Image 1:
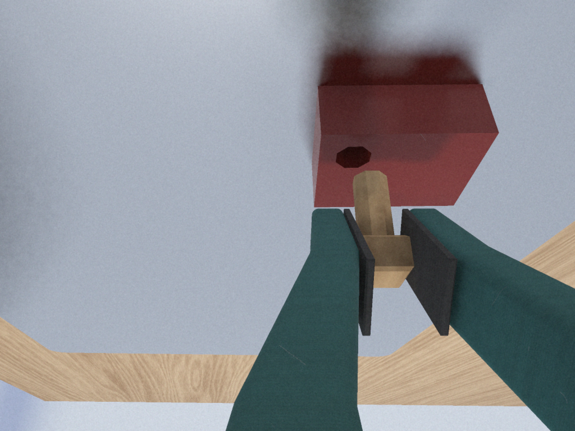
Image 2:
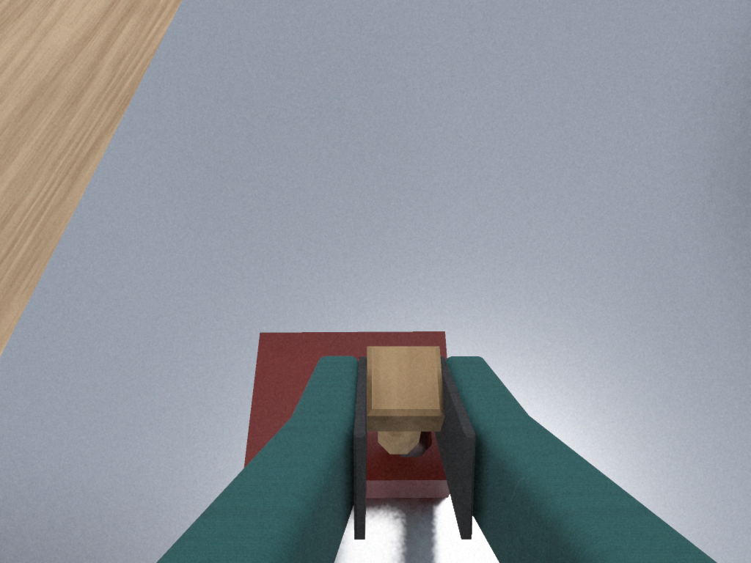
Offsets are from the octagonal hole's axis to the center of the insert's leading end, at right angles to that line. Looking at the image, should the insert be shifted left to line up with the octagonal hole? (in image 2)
No
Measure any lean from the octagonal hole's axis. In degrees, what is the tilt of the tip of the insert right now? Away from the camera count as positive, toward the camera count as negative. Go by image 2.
-2°
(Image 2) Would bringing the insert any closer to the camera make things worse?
Yes
